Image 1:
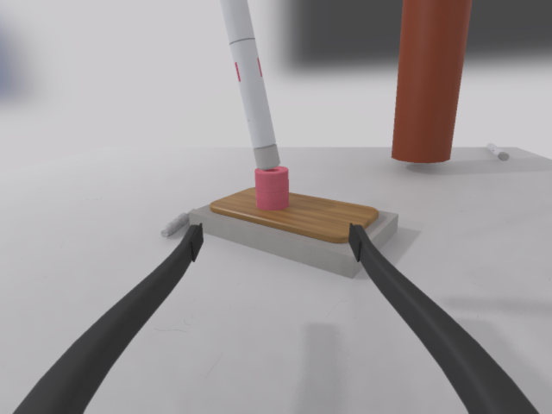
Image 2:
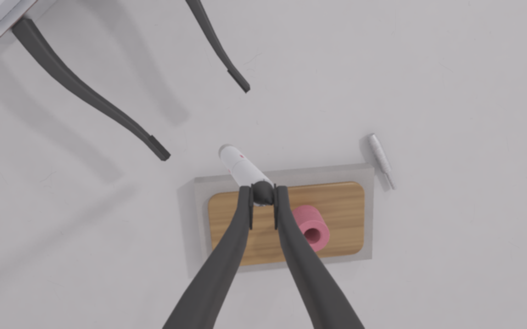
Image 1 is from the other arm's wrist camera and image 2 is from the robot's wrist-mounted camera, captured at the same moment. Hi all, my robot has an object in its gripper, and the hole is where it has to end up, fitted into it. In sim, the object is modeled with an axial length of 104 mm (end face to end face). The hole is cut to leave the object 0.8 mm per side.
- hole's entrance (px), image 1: [271, 169]
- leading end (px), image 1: [269, 167]
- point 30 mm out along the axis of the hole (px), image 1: [270, 127]
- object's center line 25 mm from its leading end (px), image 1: [257, 111]
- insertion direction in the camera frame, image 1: [0.03, 0.94, 0.33]
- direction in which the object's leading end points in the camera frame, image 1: [0.20, 0.93, 0.31]
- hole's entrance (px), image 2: [312, 236]
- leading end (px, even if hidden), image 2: [227, 152]
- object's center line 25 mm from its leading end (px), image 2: [234, 160]
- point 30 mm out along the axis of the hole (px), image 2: [322, 259]
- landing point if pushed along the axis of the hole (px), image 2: [227, 143]
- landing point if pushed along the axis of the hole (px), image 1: [270, 211]
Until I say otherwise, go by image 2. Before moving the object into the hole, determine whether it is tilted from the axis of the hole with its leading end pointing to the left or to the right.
left
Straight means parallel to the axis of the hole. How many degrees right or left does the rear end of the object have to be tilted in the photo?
9° left.
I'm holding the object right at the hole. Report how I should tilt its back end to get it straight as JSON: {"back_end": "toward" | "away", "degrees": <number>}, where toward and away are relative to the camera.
{"back_end": "away", "degrees": 3}
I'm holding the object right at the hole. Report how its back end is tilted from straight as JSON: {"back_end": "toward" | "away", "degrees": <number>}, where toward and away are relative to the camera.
{"back_end": "toward", "degrees": 3}
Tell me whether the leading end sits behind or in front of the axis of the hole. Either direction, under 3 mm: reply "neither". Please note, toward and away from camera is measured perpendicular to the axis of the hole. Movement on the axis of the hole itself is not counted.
in front
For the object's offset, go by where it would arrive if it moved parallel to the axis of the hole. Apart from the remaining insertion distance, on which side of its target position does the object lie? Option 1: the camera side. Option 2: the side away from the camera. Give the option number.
1
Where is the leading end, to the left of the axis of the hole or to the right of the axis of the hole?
left
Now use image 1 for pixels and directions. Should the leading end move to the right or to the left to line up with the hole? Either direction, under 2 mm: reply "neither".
neither
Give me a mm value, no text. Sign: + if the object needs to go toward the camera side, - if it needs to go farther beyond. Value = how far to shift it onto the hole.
-89.4
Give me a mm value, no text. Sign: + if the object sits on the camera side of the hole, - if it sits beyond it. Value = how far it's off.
89.4
